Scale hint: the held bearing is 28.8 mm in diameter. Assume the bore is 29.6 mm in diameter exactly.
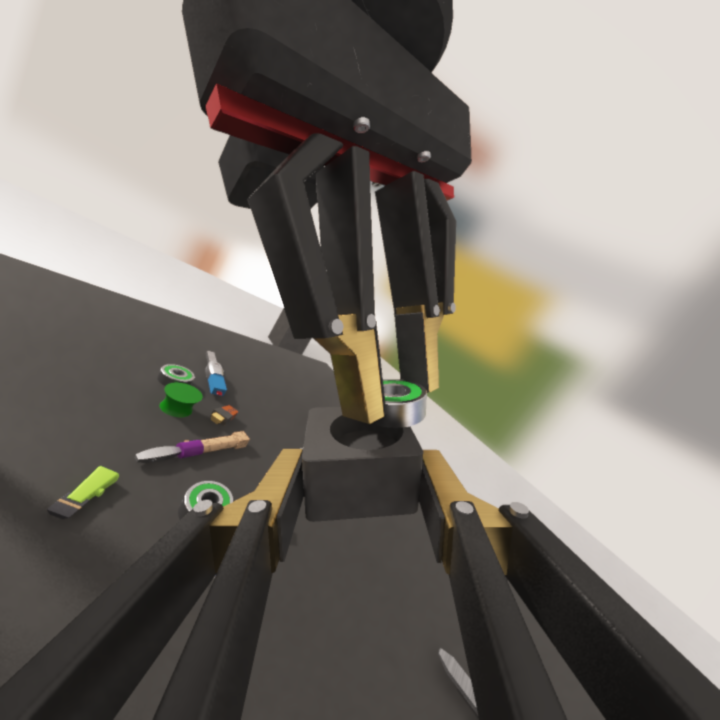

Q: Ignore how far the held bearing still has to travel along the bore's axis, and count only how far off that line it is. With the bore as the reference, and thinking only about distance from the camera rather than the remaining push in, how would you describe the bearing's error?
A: Further from the camera than the target
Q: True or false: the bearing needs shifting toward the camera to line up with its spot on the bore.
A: True
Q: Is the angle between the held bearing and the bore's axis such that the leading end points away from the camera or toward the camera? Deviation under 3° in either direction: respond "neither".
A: neither
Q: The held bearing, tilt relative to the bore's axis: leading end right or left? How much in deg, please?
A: right, 2°
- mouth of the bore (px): (366, 427)
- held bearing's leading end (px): (392, 411)
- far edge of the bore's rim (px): (368, 410)
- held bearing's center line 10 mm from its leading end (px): (393, 390)
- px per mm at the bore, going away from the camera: 1.3
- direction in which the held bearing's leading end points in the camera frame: [0.02, 0.96, 0.28]
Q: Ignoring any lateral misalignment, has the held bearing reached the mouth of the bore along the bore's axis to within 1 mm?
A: yes
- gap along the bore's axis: 0.7 mm
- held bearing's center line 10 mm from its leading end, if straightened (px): (394, 390)
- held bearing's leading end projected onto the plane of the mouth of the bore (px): (392, 412)
